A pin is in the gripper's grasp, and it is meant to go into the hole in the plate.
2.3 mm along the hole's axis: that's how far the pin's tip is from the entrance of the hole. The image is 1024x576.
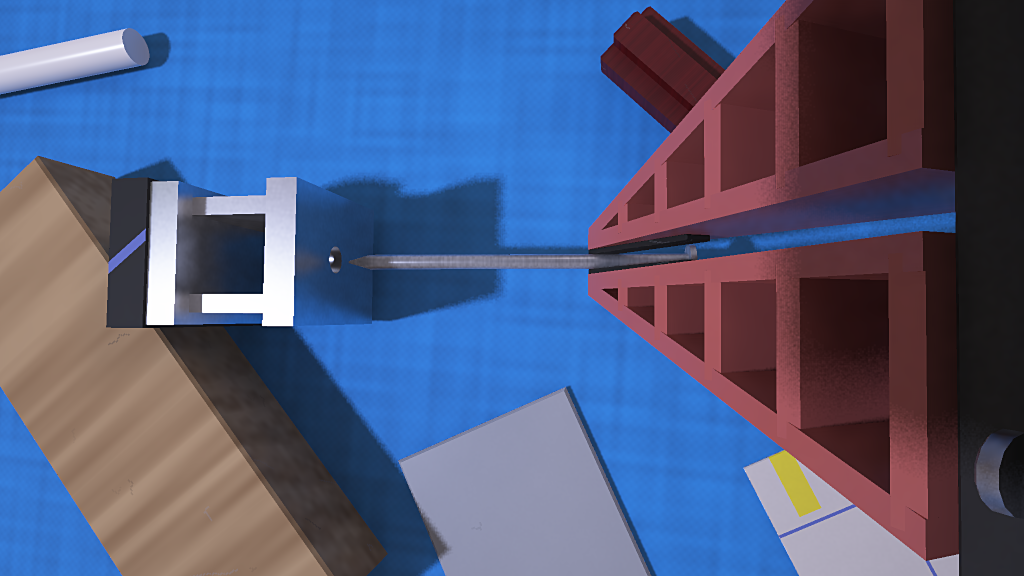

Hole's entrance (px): (335, 259)
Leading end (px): (349, 262)
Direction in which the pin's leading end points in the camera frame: [-1.00, 0.00, 0.06]
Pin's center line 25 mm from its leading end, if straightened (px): (487, 261)
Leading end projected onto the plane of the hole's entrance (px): (336, 262)
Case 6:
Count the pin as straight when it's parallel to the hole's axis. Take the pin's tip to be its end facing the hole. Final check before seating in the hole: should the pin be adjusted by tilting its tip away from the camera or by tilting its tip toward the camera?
It should be adjusted by tilting its tip 6.5° away from the camera.
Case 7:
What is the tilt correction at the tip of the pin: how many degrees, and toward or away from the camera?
6.5° away from the camera
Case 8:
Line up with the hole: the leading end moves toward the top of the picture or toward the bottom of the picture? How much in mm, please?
0.4 mm up
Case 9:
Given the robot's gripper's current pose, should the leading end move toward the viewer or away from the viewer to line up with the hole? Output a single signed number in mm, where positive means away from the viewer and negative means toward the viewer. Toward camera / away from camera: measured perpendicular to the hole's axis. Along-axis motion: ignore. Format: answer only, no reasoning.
-0.3
